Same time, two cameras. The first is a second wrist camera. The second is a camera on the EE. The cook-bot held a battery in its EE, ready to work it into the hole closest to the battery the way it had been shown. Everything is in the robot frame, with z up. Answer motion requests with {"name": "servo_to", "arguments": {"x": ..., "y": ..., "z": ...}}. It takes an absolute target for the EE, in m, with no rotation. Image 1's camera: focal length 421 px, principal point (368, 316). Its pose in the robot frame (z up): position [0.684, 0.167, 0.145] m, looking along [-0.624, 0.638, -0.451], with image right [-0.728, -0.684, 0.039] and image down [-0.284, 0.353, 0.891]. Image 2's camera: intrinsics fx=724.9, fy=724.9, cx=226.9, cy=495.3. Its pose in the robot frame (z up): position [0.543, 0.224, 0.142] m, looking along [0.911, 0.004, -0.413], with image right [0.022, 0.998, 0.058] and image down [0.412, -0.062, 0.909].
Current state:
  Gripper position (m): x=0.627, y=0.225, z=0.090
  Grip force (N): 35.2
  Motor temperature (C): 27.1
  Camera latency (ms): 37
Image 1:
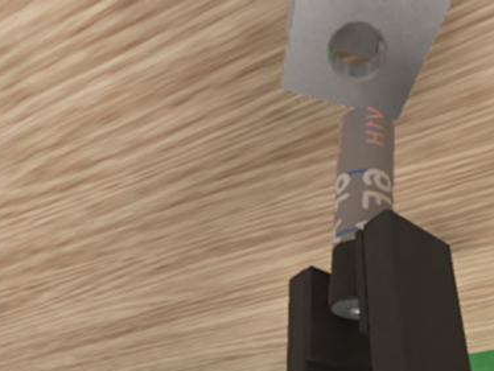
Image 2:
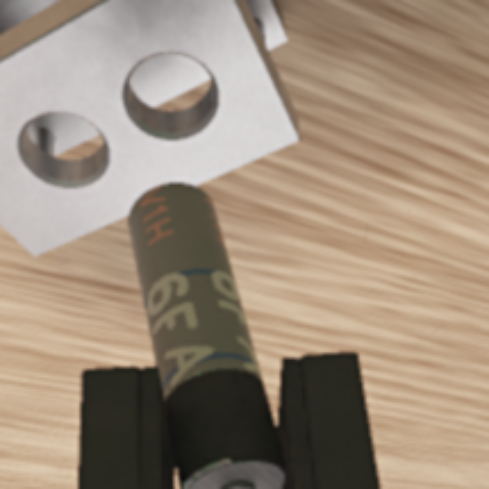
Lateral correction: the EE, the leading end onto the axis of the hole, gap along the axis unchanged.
{"name": "servo_to", "arguments": {"x": 0.629, "y": 0.226, "z": 0.090}}
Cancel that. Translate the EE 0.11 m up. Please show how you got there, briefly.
Now at x=0.627, y=0.225, z=0.090
Move by x=0.000, y=0.000, z=0.110
x: 0.627 + 0.000 = 0.627
y: 0.225 + 0.000 = 0.225
z: 0.090 + 0.110 = 0.200
=> {"name": "servo_to", "arguments": {"x": 0.627, "y": 0.225, "z": 0.200}}
